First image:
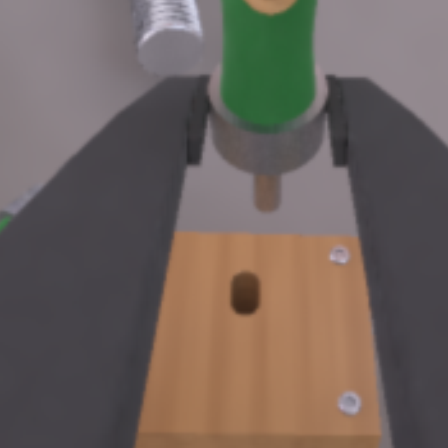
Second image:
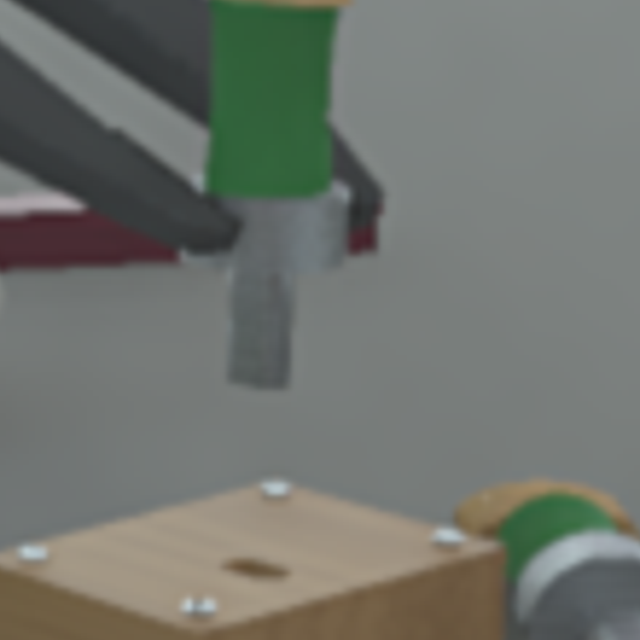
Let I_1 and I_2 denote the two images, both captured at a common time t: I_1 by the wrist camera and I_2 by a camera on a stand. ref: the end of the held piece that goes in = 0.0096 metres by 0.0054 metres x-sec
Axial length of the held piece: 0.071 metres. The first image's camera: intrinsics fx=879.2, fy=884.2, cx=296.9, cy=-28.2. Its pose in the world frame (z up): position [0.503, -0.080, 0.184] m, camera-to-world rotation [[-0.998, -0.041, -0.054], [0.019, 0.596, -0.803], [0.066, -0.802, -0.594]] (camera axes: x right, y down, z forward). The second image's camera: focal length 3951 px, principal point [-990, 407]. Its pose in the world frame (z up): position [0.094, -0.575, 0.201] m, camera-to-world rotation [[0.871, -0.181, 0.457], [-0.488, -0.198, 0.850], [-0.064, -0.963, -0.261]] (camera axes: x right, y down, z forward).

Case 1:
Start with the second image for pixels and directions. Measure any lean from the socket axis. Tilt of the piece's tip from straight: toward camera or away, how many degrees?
Toward, 1.5°
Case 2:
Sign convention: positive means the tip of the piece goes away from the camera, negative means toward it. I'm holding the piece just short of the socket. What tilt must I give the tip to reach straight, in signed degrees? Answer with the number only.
1.5
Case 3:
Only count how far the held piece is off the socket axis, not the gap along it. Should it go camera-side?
No.
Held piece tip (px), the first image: [266, 193]
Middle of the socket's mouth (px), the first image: [245, 292]
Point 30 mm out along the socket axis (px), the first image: [250, 198]
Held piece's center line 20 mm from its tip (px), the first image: [267, 119]
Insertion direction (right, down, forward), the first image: [-0.07, 0.80, 0.59]
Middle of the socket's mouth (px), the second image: [256, 569]
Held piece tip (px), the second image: [257, 383]
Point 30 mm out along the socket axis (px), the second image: [259, 365]
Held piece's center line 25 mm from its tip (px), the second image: [265, 207]
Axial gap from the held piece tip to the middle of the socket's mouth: 28.5 mm
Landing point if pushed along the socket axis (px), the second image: [253, 578]
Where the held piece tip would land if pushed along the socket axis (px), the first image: [260, 282]
